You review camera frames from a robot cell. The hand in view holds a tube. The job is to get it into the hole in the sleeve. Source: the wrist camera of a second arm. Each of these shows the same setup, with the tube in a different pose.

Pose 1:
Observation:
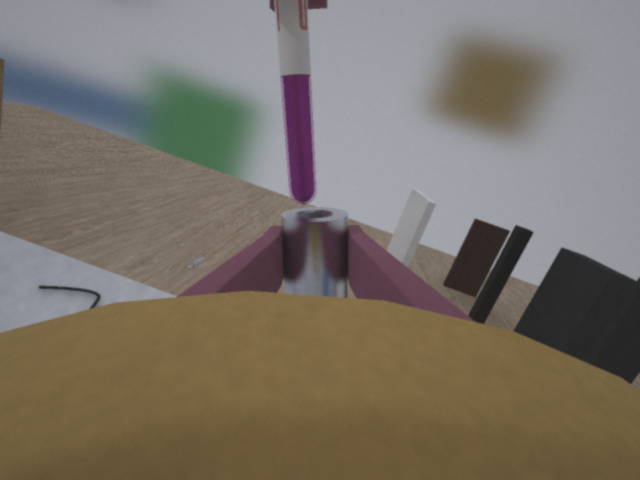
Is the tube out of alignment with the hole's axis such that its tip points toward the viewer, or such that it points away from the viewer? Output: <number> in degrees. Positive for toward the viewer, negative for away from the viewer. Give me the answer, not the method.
-2

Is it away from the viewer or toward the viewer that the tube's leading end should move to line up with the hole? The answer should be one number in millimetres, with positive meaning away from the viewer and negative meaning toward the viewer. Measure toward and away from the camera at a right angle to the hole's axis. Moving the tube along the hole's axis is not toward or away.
-9.9

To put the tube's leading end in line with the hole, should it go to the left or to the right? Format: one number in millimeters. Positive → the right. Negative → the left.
4.6
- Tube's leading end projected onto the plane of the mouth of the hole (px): [303, 209]
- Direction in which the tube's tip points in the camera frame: [0.05, 0.95, 0.32]

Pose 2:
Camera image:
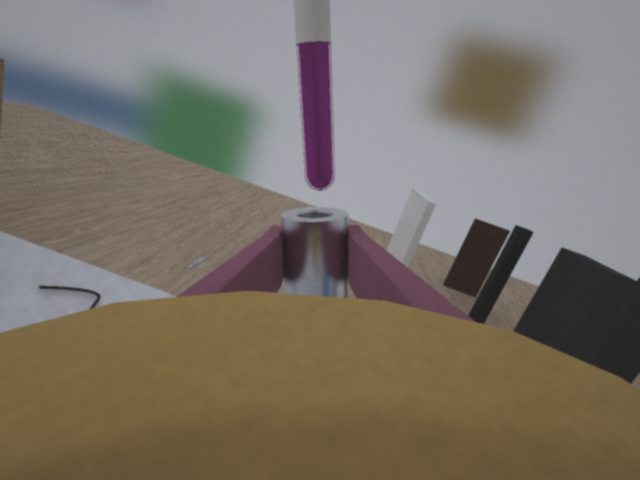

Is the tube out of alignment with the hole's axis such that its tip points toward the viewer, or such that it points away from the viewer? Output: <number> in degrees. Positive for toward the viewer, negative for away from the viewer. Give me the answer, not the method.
-6

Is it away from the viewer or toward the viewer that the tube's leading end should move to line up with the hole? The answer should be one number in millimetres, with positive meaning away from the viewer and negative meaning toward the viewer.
3.1

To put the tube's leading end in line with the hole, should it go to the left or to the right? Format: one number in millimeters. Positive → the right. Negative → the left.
-2.6
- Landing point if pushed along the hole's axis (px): [320, 215]
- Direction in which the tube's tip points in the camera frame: [0.05, 0.92, 0.38]

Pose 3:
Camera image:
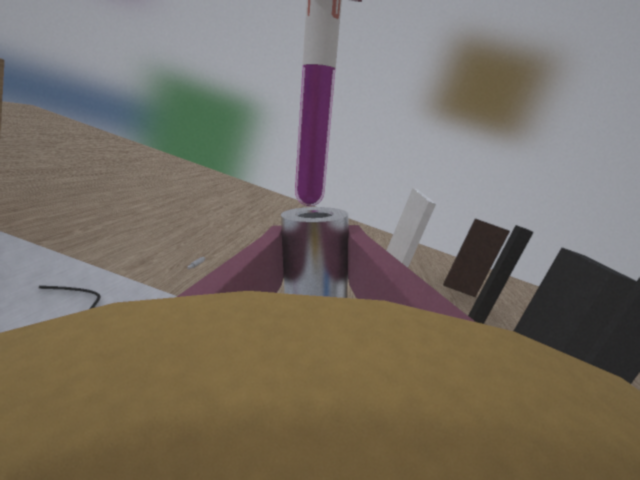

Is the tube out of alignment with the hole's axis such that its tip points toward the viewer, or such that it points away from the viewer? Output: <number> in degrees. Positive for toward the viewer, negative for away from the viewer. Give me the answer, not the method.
-1

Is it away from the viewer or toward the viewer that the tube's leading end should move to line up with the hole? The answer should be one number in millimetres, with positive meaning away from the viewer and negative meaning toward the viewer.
2.1

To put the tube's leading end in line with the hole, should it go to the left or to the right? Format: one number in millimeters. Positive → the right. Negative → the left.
2.4
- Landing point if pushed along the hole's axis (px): [308, 215]
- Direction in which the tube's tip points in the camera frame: [-0.08, 0.95, 0.30]

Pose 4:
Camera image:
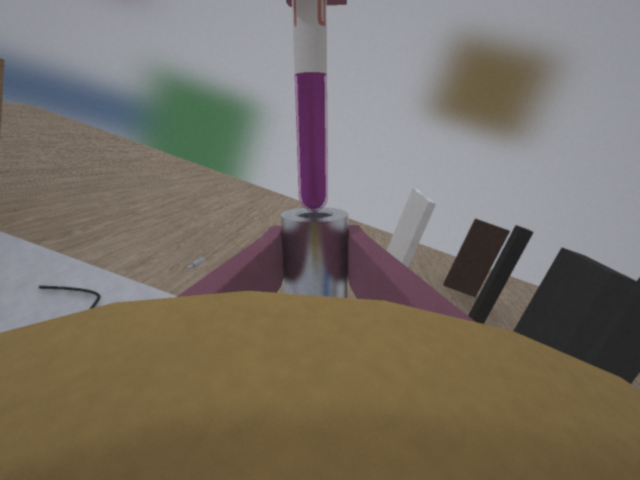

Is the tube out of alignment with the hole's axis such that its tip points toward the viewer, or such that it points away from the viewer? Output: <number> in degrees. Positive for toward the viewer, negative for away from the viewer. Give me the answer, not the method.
0

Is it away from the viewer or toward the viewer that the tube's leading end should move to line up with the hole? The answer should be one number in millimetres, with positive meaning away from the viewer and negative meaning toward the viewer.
0.9

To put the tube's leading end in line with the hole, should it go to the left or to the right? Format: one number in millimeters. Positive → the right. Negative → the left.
0.4
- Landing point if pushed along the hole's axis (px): [313, 214]
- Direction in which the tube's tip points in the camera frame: [0.02, 0.96, 0.29]

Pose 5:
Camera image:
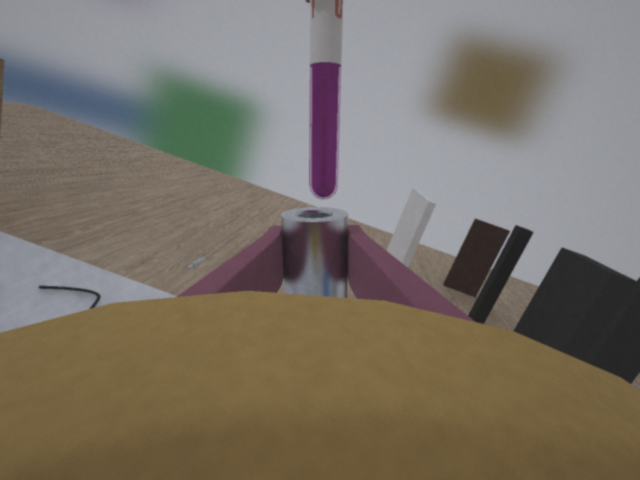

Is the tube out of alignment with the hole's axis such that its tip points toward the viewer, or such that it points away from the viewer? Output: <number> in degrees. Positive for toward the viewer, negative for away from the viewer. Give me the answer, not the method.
1

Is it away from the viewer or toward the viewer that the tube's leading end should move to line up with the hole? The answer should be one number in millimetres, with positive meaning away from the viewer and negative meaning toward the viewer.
-3.5

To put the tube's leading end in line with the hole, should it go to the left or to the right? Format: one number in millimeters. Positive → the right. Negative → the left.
-3.7
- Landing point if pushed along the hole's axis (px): [323, 211]
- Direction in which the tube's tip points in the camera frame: [-0.01, 0.96, 0.27]

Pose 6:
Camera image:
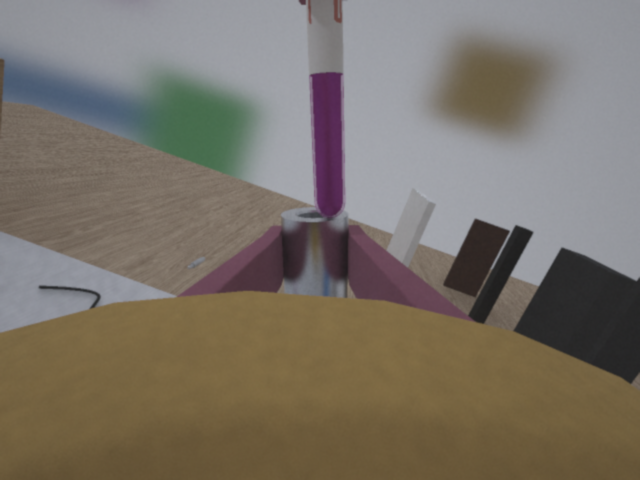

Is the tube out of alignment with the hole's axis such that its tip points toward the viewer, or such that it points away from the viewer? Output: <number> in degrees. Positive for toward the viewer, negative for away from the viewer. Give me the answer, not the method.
-1

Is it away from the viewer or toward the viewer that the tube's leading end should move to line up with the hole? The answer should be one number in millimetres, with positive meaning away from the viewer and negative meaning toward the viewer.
7.9

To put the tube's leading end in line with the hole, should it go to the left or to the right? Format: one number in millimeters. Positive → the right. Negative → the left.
-6.4
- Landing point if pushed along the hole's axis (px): [330, 217]
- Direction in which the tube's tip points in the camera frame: [0.04, 0.95, 0.30]

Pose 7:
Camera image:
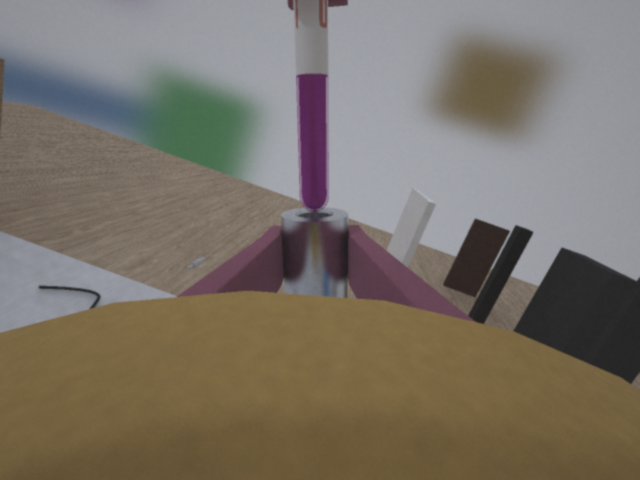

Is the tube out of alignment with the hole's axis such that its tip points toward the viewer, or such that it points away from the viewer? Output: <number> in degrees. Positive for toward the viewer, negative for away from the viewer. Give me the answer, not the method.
0

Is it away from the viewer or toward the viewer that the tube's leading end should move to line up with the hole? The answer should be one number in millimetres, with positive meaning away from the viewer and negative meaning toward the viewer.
0.0

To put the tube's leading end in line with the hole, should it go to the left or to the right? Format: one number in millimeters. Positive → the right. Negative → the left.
0.0
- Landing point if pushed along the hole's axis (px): [314, 213]
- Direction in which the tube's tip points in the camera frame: [0.01, 0.96, 0.29]

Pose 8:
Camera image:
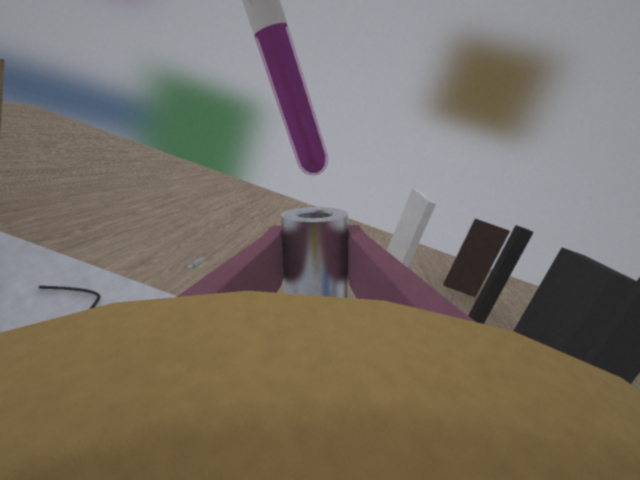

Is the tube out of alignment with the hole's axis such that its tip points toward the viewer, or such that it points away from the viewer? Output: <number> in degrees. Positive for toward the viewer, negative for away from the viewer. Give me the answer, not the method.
-2

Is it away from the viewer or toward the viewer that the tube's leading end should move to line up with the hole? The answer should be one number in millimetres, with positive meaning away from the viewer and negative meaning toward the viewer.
5.5

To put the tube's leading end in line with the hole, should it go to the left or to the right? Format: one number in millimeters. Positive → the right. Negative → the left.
-1.4
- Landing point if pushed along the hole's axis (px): [318, 216]
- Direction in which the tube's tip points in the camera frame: [0.31, 0.90, 0.31]
